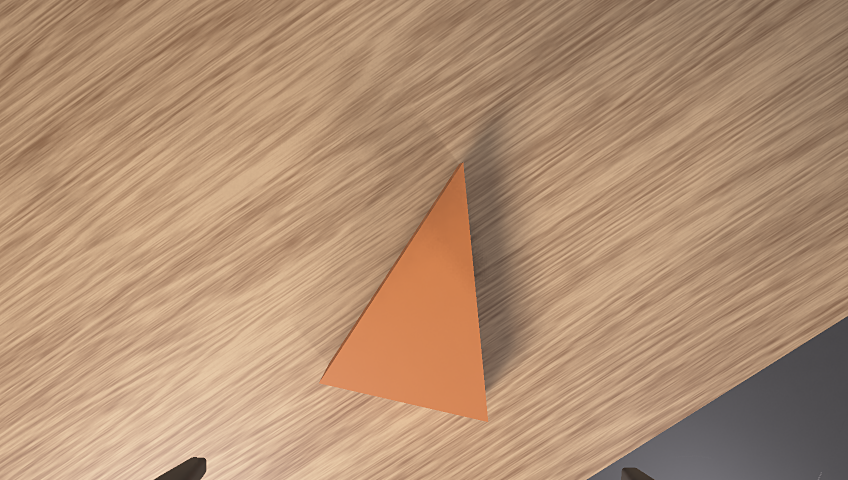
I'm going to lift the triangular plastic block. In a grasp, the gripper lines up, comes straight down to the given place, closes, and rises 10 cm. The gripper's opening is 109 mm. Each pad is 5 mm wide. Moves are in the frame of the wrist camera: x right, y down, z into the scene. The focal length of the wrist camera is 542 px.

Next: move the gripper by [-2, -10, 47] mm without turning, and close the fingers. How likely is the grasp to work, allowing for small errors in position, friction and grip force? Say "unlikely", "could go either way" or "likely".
could go either way
